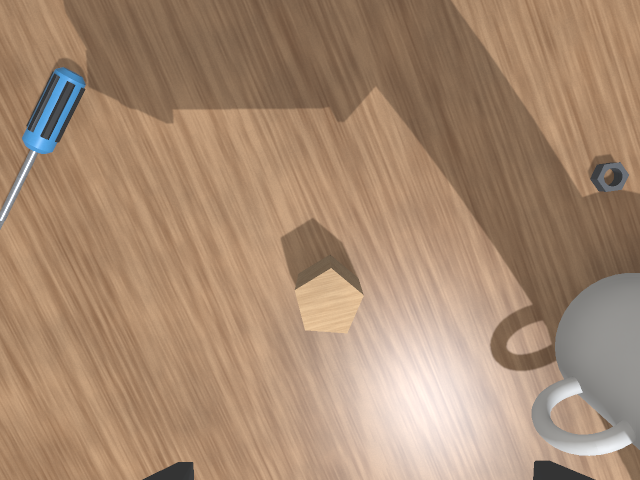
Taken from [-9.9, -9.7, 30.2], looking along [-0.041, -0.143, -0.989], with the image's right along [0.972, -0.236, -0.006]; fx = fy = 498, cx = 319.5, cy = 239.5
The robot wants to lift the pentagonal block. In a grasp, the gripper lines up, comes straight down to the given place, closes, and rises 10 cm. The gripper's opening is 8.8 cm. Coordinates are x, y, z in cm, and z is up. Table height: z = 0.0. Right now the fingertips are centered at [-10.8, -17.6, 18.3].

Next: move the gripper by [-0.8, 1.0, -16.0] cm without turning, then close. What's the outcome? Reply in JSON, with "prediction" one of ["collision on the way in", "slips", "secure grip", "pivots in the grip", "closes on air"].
{"prediction": "secure grip"}
